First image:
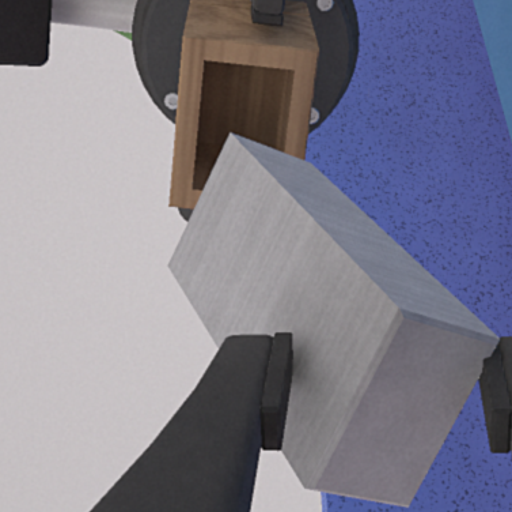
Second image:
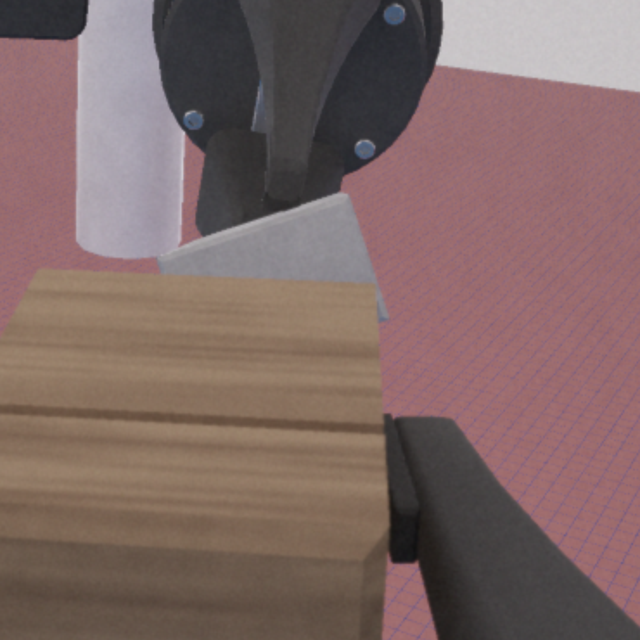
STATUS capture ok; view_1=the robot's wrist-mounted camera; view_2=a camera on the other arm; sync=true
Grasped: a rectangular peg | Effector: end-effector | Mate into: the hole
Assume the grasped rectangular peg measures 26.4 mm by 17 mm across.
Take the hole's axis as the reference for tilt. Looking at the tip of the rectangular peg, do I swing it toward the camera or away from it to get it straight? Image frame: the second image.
Away
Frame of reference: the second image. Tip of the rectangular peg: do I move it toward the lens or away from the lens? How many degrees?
Away from the lens, 18.8°
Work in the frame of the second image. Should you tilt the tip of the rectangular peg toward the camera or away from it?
away
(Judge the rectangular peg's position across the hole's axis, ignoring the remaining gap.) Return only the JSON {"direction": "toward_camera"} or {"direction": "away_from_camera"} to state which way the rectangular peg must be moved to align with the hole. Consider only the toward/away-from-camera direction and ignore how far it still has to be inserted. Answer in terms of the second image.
{"direction": "away_from_camera"}
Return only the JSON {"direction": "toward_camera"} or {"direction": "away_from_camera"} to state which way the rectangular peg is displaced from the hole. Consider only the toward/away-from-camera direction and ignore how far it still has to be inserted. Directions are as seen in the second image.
{"direction": "toward_camera"}
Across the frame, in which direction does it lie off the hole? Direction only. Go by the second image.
right
